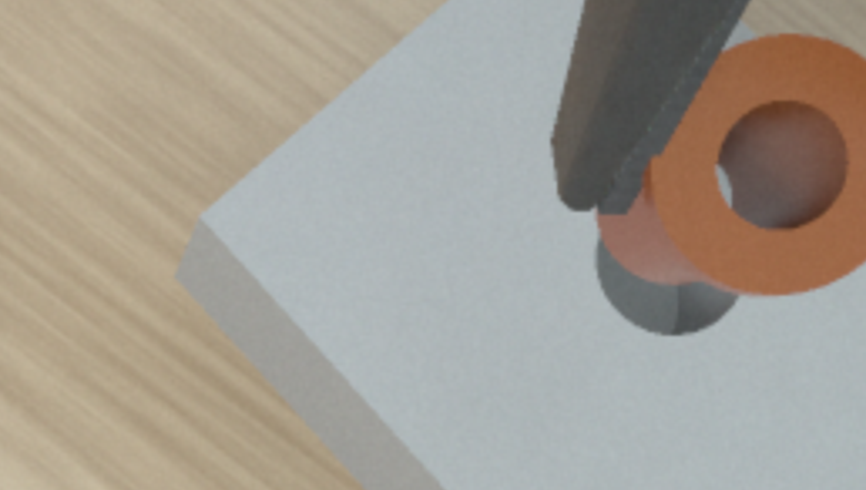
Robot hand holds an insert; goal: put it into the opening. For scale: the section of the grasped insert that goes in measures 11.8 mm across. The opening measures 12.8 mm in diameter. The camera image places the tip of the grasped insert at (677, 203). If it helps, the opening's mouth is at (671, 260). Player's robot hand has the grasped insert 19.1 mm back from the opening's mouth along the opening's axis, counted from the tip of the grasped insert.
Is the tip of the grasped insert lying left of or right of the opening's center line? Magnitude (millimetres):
6.8 mm left

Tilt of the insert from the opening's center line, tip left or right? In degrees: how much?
4° right

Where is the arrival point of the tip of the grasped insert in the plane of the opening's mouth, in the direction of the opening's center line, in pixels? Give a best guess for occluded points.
(590, 267)

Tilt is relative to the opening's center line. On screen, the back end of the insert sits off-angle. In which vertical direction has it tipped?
Down

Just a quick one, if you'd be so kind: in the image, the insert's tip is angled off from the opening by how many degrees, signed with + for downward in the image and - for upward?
-10°

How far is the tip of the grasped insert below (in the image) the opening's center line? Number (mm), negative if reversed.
0.6

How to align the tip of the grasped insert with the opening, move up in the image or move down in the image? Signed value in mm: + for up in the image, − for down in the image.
0.6
